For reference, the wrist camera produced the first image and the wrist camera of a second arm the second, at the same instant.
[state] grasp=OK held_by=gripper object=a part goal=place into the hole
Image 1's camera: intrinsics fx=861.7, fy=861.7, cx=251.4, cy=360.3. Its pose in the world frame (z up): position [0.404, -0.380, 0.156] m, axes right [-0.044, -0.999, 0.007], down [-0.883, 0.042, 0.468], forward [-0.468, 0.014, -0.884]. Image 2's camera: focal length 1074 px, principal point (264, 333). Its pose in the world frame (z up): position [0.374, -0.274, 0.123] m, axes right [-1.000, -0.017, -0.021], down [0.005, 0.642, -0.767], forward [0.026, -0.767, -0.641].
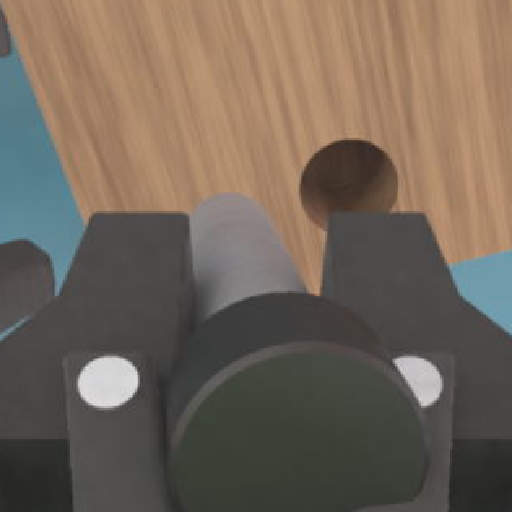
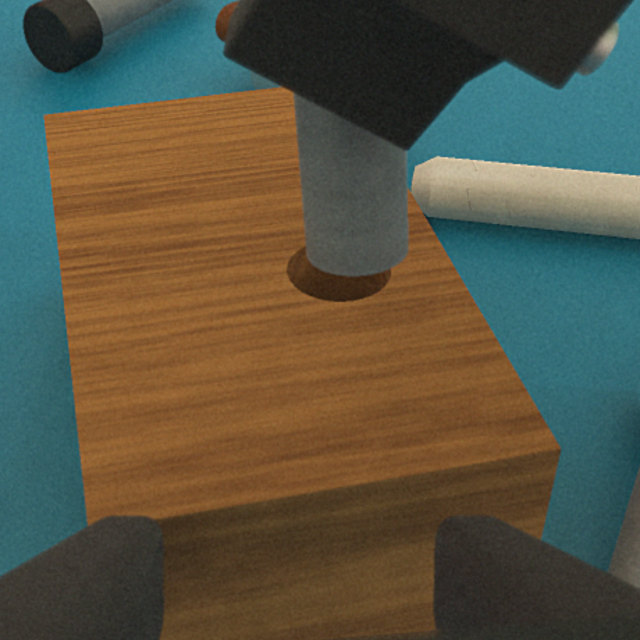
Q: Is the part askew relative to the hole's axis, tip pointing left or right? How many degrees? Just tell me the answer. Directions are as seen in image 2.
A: 5 deg right
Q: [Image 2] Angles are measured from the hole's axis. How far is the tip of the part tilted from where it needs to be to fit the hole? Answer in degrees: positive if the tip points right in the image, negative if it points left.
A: +5°
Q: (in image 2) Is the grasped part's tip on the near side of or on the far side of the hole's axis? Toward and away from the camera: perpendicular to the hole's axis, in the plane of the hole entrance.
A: Near side
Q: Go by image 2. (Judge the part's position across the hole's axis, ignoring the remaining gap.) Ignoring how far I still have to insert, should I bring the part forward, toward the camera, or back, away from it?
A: I should bring it back.
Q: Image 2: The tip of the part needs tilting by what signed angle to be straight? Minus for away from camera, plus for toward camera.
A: -6°
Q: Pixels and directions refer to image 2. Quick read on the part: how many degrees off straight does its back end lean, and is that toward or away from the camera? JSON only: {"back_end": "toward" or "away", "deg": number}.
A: {"back_end": "away", "deg": 6}
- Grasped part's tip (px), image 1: (228, 238)
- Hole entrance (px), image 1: (348, 188)
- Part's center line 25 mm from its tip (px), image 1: (249, 303)
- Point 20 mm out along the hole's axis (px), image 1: (366, 236)
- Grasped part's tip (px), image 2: (357, 249)
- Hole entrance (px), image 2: (338, 269)
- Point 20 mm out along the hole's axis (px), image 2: (342, 140)
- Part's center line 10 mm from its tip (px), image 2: (353, 170)
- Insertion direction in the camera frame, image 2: [0.02, 0.77, 0.64]
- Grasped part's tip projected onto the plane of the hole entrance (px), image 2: (352, 351)
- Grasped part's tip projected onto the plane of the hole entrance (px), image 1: (230, 201)
